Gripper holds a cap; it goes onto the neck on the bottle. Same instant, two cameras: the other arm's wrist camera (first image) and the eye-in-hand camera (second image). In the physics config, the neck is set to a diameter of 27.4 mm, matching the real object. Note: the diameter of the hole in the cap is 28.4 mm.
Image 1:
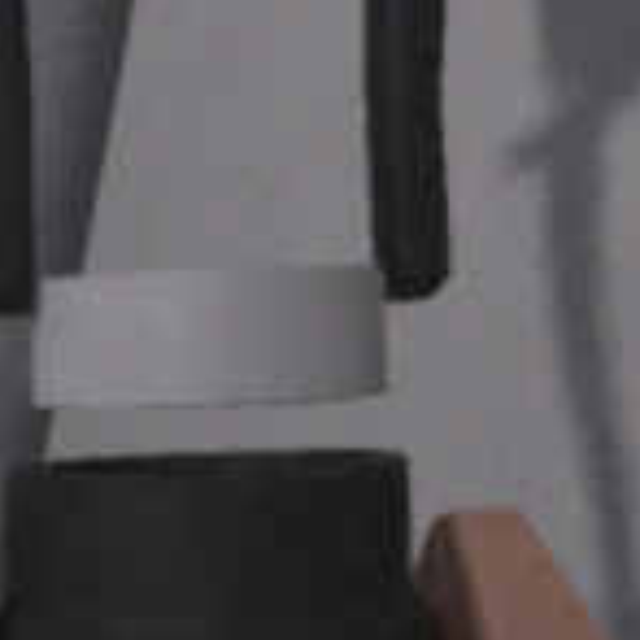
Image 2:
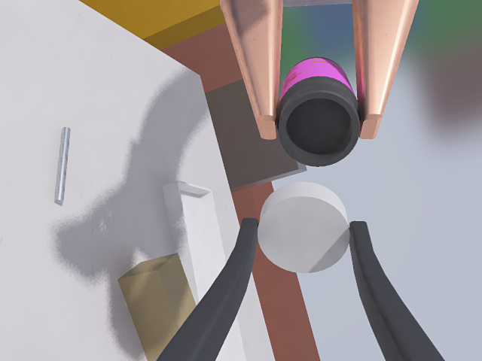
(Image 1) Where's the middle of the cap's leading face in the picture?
(210, 402)

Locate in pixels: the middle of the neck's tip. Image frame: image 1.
(207, 463)

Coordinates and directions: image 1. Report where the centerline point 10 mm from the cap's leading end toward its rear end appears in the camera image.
(208, 293)

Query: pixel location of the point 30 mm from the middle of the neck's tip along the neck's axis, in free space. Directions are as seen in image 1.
(196, 41)

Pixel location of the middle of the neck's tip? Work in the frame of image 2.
(318, 130)

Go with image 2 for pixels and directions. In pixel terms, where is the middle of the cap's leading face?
(303, 219)

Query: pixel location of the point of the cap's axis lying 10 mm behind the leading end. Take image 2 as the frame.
(302, 234)

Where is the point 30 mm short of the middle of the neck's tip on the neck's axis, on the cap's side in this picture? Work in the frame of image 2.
(321, 165)

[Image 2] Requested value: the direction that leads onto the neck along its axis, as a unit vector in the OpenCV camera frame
[0.14, -0.43, 0.89]

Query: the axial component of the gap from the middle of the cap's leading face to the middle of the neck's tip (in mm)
3 mm

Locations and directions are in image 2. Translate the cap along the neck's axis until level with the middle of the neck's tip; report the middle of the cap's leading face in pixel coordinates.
(303, 215)

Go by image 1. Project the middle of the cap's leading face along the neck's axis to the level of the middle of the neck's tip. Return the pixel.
(211, 438)

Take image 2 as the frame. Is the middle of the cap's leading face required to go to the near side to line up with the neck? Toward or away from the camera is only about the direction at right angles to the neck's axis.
yes

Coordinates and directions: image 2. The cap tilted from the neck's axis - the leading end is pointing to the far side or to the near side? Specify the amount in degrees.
0°
